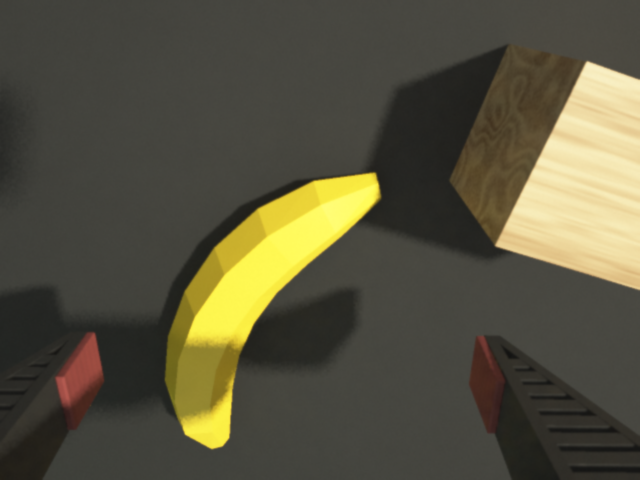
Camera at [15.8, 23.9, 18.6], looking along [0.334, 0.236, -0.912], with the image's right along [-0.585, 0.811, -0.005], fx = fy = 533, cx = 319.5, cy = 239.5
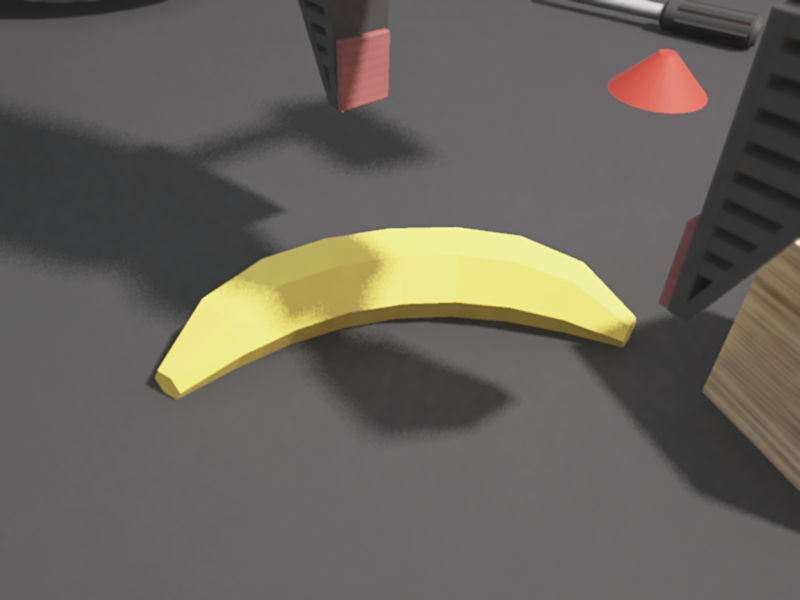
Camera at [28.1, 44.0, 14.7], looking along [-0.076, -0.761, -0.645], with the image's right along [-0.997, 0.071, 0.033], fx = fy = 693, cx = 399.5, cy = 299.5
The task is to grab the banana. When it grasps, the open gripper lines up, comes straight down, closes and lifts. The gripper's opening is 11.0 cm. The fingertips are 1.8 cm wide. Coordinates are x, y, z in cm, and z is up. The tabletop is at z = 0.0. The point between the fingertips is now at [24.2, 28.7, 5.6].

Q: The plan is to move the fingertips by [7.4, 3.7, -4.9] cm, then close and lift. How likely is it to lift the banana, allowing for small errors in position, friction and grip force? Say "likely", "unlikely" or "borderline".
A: borderline

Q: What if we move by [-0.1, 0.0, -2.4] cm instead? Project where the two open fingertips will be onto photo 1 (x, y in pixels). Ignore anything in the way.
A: [128, 311] and [455, 314]

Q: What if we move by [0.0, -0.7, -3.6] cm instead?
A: [122, 285] and [431, 288]

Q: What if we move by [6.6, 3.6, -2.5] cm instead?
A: [131, 472] and [410, 475]

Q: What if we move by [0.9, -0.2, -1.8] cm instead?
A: [103, 338] and [435, 341]

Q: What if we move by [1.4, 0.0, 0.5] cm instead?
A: [72, 399] and [443, 402]

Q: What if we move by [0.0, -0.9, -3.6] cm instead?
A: [117, 282] and [427, 285]

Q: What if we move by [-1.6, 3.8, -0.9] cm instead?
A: [241, 362] and [587, 365]

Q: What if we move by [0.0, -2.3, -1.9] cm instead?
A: [57, 285] and [402, 288]
